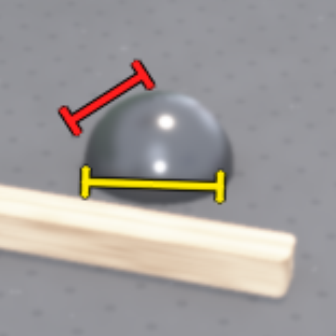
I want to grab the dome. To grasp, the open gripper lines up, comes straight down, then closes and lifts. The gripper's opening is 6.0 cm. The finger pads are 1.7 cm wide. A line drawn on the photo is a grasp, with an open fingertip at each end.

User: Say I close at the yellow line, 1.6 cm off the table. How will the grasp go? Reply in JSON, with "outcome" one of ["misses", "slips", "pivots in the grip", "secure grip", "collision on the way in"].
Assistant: {"outcome": "misses"}
